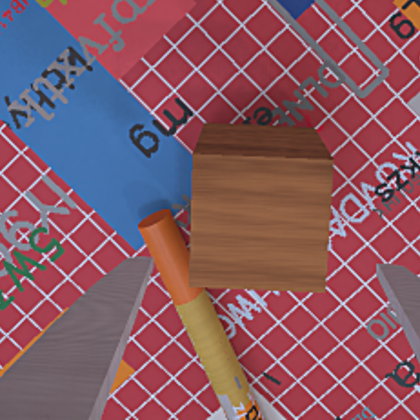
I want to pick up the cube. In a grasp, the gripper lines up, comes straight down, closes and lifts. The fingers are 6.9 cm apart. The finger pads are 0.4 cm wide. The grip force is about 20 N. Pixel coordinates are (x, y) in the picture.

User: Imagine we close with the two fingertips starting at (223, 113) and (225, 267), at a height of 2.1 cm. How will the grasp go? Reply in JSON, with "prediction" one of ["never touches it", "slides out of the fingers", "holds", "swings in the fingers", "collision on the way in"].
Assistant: {"prediction": "holds"}
